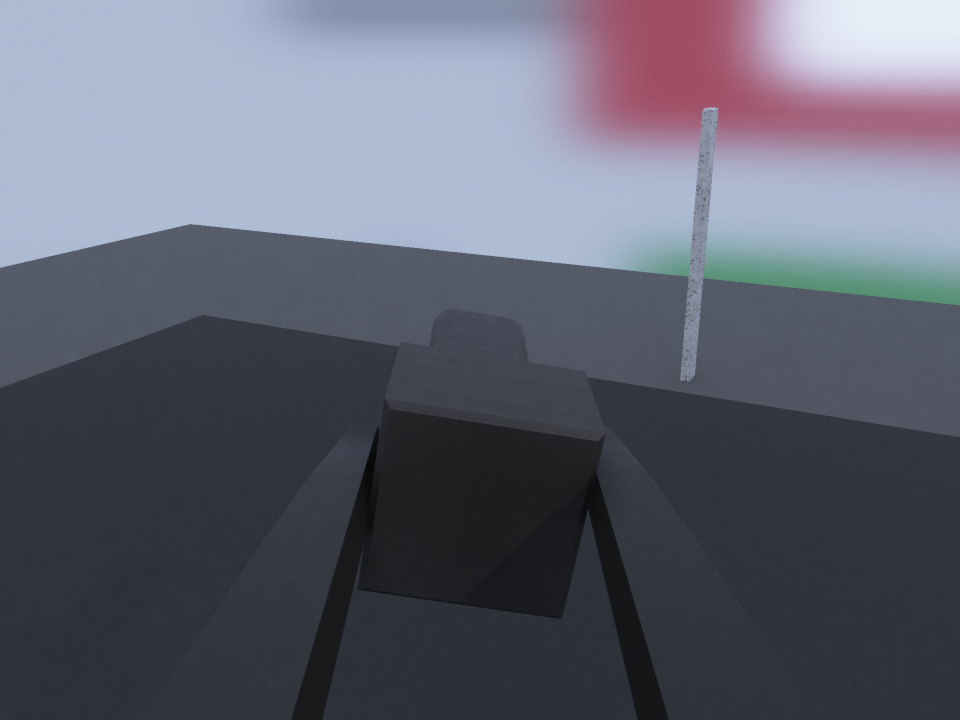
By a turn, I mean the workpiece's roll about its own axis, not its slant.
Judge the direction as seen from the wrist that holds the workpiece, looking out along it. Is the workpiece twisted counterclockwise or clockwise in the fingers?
Clockwise

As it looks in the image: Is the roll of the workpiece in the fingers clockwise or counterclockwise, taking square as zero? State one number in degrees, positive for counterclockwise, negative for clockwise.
-10

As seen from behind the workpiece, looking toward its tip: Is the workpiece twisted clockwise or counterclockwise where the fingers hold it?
Clockwise

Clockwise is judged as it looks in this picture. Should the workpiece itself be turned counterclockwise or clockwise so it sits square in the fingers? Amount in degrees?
10° counterclockwise
